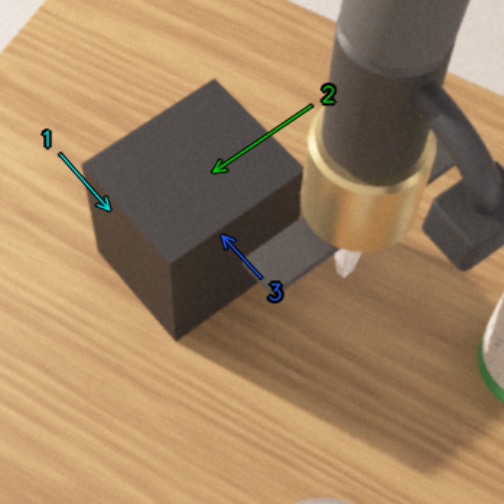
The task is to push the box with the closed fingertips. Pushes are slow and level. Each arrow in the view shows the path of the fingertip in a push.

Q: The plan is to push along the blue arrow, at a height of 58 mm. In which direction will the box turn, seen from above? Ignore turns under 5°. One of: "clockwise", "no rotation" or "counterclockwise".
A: no rotation
